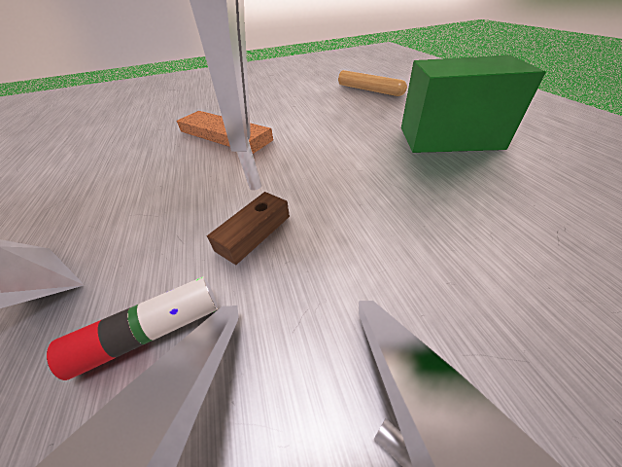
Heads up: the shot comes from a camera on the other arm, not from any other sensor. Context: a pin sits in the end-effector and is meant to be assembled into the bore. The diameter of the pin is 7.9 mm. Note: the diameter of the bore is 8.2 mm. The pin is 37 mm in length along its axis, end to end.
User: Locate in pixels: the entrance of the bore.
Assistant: (261, 206)
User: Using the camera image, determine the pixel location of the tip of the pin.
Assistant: (255, 186)
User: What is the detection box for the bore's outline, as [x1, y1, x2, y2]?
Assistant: [254, 202, 267, 210]
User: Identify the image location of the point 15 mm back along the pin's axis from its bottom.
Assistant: (248, 164)
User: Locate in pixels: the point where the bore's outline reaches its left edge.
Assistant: (254, 208)
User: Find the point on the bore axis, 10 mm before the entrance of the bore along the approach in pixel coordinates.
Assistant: (258, 194)
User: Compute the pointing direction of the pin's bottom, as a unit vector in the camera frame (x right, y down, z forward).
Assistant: [0.12, 0.70, 0.70]
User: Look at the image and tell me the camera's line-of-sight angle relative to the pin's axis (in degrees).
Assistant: 57
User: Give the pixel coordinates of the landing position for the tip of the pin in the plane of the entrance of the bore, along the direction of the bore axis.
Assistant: (260, 206)
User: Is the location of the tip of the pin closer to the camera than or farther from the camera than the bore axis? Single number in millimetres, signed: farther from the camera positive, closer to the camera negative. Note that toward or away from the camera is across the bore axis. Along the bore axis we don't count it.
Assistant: 0.7
